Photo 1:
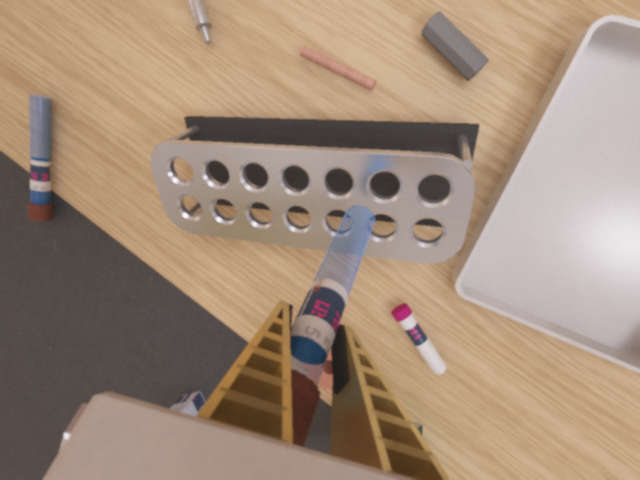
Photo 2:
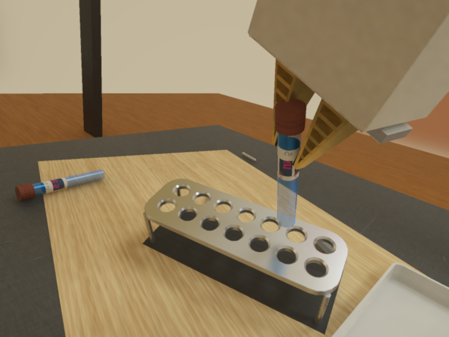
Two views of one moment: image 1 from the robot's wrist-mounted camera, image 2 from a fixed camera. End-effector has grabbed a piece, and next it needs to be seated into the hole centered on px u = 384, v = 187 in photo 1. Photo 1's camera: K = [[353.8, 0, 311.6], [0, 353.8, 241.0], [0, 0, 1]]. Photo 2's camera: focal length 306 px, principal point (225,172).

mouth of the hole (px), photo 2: (296,234)
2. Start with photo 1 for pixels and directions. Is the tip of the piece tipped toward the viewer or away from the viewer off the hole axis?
toward
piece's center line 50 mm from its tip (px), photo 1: (330,289)
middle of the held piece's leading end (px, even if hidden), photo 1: (360,217)
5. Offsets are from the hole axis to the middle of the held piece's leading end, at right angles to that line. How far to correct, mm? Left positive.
-6.4 mm
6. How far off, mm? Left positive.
6.4 mm
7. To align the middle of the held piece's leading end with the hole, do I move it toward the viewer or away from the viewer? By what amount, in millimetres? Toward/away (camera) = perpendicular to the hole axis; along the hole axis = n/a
toward, 9.7 mm
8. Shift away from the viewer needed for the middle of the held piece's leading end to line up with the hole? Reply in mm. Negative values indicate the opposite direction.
-9.7
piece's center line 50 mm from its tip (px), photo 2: (287,175)
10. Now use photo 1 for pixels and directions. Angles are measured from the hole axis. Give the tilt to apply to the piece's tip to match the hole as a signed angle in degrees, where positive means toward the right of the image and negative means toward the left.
-2°
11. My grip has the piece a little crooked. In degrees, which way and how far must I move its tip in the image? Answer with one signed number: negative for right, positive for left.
2°
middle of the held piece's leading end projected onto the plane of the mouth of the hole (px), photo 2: (283,236)
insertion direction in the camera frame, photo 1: [0.28, -0.53, 0.80]
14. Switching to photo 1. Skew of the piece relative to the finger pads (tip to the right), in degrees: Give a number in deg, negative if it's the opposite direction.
+13
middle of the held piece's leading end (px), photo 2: (286,221)
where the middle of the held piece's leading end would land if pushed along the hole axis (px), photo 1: (366,199)
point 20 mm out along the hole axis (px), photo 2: (299,218)
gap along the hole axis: 19.5 mm
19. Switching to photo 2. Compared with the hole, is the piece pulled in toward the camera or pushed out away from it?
Pulled in
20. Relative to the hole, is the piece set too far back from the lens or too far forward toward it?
Too far forward toward the lens, 5.9 mm.
